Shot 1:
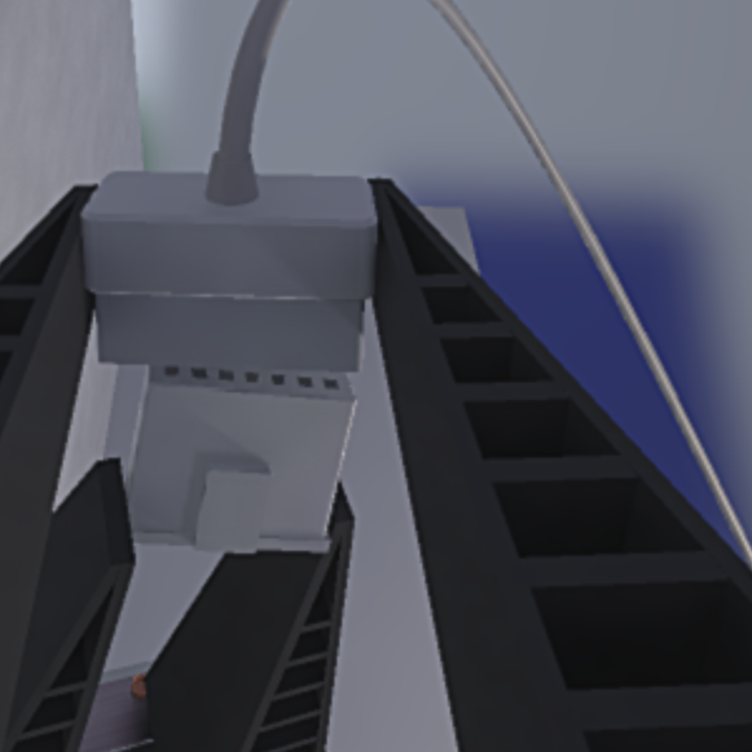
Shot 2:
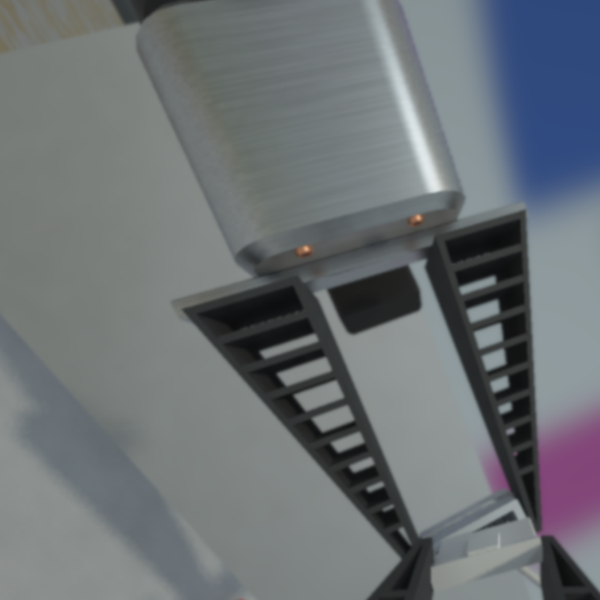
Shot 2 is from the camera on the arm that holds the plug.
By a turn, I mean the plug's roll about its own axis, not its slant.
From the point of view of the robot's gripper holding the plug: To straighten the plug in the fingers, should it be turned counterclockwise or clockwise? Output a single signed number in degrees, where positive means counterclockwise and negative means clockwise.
-15
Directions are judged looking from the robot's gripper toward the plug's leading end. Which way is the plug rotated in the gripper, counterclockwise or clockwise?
Counterclockwise
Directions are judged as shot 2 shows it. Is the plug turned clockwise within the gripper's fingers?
No
